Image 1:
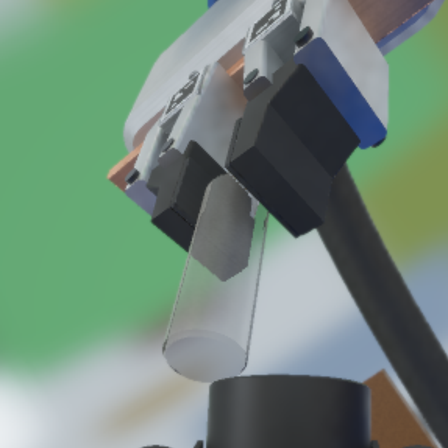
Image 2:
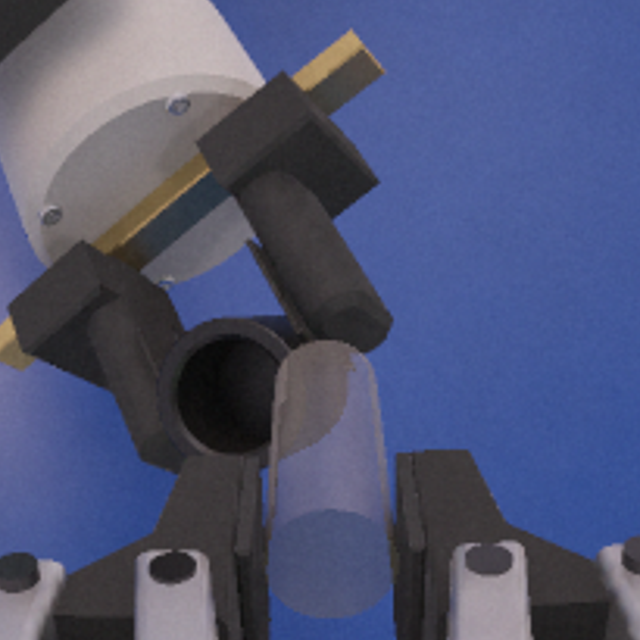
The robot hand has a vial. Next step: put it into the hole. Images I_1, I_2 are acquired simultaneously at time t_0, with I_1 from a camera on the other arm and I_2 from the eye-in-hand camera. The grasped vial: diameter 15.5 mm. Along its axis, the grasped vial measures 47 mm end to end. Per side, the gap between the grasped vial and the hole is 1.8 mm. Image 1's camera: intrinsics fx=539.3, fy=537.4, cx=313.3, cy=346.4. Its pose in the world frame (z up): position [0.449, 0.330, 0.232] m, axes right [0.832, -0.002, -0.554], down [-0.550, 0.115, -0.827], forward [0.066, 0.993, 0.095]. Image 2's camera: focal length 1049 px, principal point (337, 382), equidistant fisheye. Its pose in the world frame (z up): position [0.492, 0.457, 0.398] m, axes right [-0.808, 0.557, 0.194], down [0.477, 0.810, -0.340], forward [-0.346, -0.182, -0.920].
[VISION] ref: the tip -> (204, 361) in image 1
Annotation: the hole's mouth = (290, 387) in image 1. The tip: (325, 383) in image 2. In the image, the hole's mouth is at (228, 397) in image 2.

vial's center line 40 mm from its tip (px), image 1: (233, 221)
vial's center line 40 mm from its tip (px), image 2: (329, 530)
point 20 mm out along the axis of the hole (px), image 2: (182, 409)
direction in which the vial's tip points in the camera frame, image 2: [-0.02, -0.44, 0.90]
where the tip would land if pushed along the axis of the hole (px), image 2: (335, 380)
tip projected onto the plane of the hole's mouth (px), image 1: (202, 392)
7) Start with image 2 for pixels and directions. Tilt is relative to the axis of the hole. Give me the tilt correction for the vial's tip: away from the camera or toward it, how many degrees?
Toward the camera, 8°
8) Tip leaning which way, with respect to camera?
Away from the camera.
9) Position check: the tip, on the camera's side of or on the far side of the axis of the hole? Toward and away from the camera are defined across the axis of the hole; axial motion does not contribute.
camera's side
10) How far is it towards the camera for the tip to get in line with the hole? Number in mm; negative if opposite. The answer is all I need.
-18
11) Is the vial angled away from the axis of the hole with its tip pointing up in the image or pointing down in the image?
up
